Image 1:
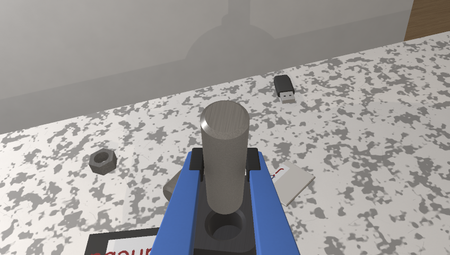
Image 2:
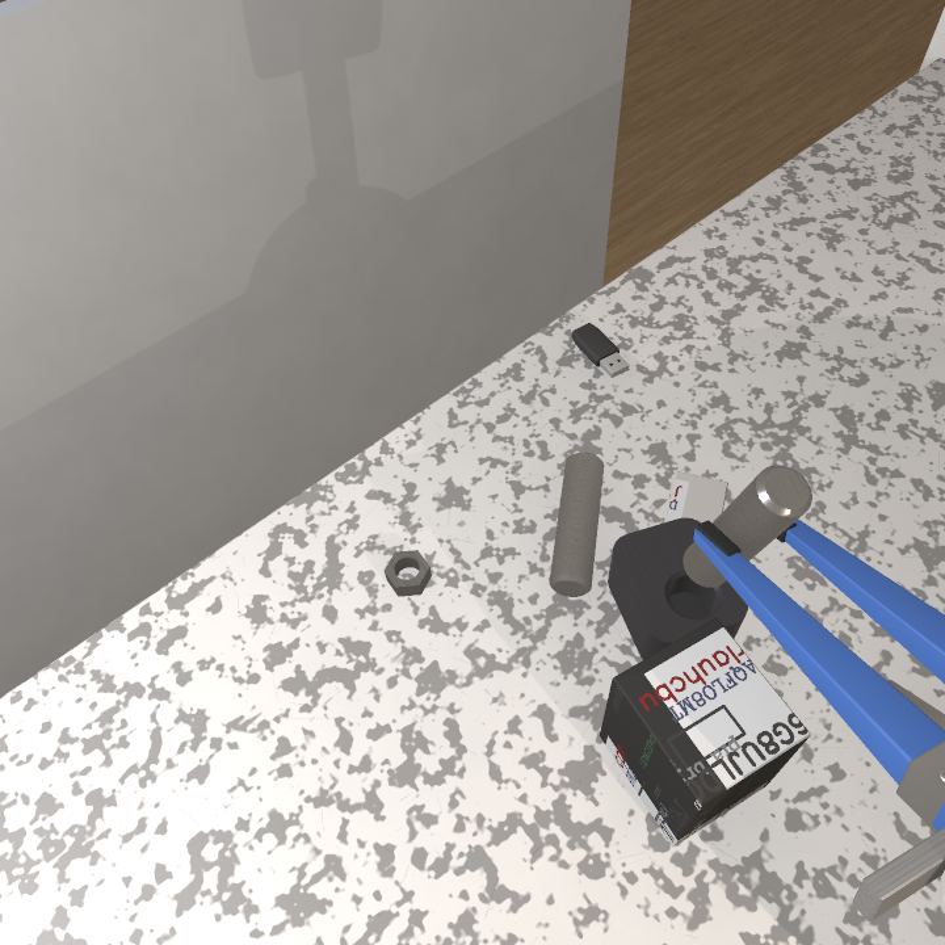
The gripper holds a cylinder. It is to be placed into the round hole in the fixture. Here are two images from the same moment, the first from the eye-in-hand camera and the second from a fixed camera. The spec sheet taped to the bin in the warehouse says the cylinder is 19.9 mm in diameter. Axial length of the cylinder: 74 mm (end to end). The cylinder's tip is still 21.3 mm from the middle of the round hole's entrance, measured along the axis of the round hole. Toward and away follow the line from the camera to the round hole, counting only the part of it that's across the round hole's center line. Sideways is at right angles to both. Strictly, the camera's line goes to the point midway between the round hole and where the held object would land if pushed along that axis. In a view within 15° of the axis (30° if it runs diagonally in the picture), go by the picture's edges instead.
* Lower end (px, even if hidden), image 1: (224, 199)
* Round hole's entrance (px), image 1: (225, 222)
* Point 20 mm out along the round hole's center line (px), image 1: (221, 202)
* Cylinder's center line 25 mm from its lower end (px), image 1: (224, 177)
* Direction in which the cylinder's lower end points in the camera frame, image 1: [0.00, 0.60, 0.80]
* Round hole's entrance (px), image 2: (693, 594)
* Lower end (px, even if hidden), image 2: (704, 566)
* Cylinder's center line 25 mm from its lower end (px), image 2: (728, 543)
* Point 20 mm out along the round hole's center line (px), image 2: (701, 572)
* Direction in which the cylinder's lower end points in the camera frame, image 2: [-0.13, 0.46, 0.88]
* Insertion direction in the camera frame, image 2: [0.05, 0.58, 0.82]
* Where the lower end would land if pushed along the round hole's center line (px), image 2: (695, 590)
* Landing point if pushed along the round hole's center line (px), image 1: (228, 221)
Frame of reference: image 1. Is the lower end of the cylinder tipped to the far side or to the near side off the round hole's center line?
Far side
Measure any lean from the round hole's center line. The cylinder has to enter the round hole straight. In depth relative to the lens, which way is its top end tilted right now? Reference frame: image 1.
Toward the lens
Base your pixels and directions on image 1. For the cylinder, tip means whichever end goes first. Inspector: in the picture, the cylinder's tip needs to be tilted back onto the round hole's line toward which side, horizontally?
Right
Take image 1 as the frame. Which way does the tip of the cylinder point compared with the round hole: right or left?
Left
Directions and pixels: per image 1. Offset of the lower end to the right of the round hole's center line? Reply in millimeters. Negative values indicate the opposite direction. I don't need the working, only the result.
2.1
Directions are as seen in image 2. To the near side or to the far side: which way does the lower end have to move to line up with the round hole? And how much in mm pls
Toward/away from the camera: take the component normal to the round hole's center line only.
2.2 mm to the near side
